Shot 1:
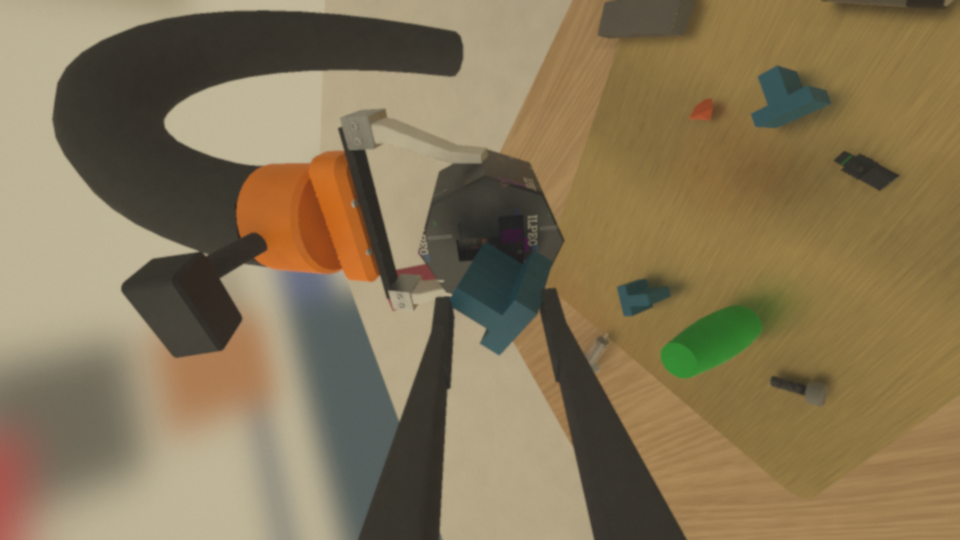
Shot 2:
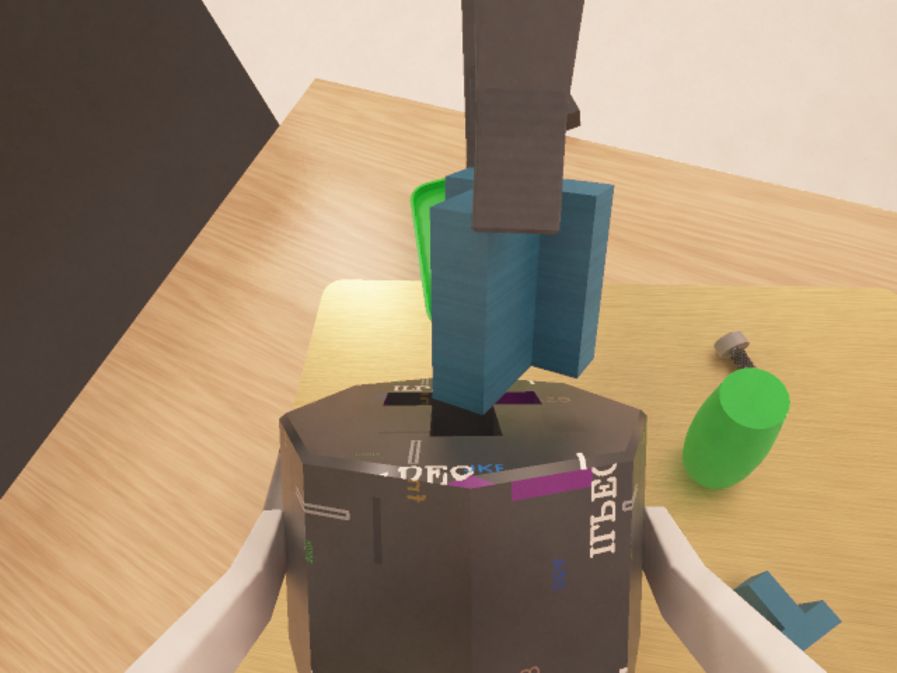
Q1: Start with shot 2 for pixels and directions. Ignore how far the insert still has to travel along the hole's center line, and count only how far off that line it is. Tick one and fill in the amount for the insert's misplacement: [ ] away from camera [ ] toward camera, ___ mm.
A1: Away from camera, 8 mm
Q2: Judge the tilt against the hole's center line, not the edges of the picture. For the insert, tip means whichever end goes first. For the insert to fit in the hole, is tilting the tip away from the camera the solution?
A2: No
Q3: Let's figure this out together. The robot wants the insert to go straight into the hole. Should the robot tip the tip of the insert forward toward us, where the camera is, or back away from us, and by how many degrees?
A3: Forward toward us, 19 degrees.
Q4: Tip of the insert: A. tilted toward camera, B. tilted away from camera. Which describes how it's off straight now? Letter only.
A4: B
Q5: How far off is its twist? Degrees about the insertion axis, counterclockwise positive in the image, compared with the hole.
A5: -32
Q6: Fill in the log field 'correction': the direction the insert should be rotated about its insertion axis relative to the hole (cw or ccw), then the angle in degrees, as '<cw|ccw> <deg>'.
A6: ccw 32
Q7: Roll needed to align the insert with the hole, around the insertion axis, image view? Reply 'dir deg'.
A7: ccw 32
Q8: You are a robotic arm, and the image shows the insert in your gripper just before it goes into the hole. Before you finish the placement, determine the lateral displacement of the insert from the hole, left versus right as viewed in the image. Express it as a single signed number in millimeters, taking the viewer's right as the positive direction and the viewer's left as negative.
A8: +7 mm
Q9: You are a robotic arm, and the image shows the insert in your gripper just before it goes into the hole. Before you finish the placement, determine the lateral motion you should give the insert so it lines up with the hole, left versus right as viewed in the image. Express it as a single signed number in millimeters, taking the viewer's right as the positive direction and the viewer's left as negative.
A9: -7 mm
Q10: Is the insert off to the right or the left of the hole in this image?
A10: The right
